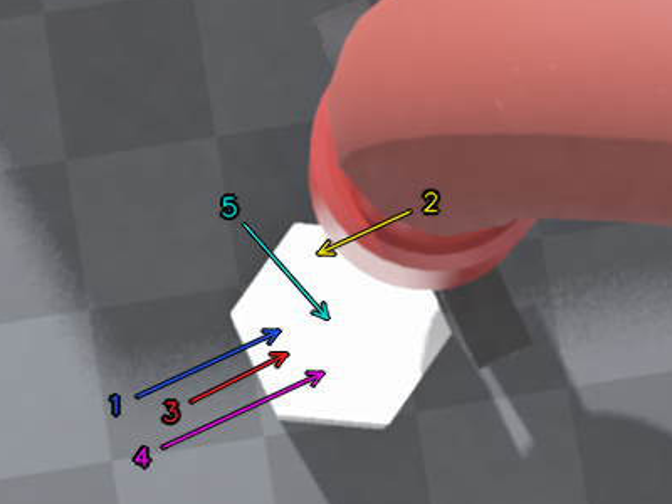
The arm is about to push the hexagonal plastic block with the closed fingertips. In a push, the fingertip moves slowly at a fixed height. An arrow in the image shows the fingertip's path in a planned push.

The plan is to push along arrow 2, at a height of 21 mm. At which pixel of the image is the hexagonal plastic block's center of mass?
[339, 329]

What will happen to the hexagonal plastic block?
It slides, and turns counterclockwise by about 20° (seen from above).
